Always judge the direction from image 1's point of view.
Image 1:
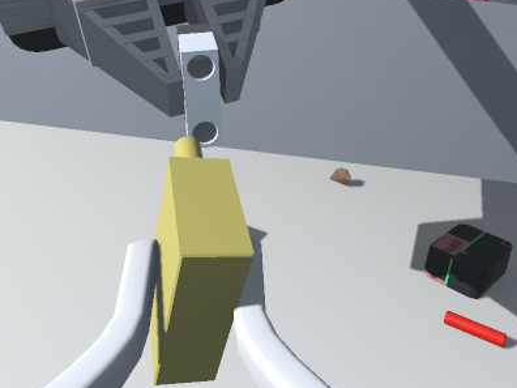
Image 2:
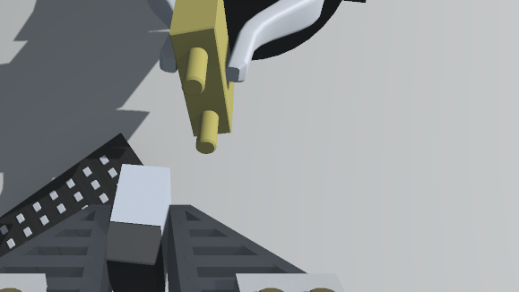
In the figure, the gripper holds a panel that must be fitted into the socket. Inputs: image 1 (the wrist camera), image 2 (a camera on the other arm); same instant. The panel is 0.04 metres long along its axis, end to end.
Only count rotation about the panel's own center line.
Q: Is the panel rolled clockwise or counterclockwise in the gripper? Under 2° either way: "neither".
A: clockwise
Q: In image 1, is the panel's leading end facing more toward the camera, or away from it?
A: away
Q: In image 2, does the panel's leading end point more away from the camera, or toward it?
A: toward
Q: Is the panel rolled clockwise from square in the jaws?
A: yes
